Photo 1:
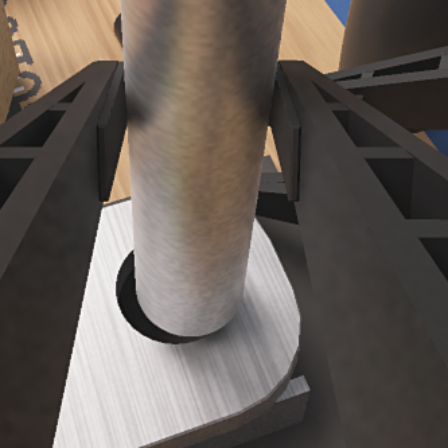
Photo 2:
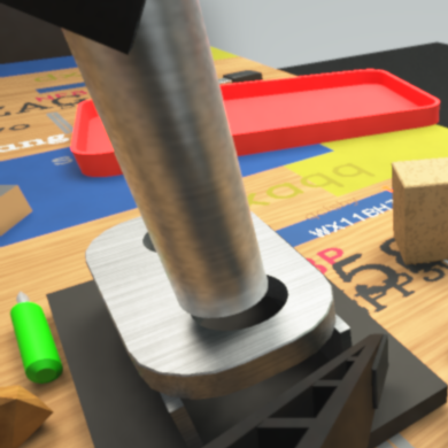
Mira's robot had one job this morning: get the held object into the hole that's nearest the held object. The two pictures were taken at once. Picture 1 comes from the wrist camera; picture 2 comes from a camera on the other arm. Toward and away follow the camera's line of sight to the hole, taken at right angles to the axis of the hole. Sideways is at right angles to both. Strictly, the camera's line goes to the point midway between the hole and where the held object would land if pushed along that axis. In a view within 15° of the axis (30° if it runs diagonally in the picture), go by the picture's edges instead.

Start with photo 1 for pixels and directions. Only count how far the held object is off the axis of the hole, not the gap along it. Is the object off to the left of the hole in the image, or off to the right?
It's off to the right.
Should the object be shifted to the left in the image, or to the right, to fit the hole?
It should be shifted to the left.
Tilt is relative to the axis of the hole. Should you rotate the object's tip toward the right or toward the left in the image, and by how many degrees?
Toward the right, 2°
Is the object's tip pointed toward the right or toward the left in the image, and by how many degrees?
Toward the left, 2°
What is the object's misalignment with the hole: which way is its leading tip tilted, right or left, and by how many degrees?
Left, 2 degrees
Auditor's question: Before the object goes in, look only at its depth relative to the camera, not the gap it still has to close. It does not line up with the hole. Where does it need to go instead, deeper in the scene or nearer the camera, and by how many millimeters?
Deeper in the scene, 2.7 mm
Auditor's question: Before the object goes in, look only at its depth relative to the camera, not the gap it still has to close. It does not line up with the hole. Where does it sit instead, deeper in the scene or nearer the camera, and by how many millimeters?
Nearer the camera, 2.7 mm
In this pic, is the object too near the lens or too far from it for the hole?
Too near
